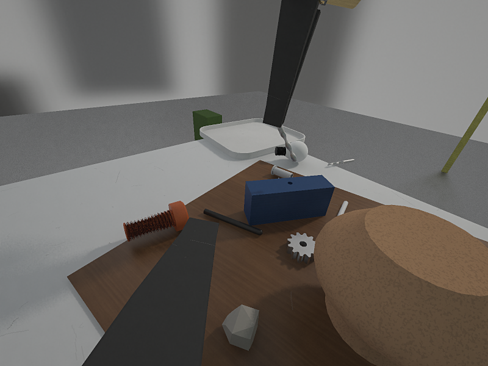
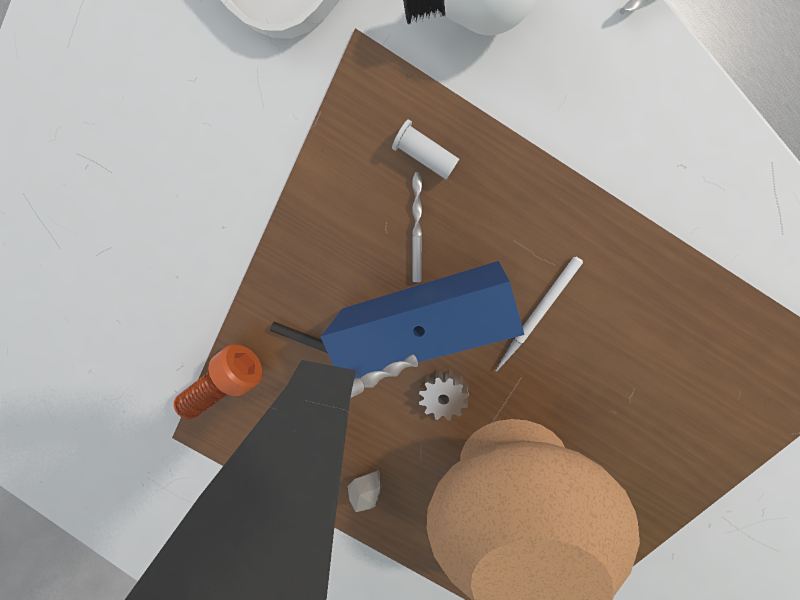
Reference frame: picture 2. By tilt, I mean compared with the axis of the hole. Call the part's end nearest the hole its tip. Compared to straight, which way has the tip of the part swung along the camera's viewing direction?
Away from the camera
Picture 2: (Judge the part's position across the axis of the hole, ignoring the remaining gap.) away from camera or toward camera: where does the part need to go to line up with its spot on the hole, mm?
toward camera, 1 mm
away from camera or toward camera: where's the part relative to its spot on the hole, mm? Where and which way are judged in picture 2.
away from camera, 1 mm
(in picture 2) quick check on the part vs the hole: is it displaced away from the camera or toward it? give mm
away from the camera, 1 mm
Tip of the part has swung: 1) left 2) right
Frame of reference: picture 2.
2
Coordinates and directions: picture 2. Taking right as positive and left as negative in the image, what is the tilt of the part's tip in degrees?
32°
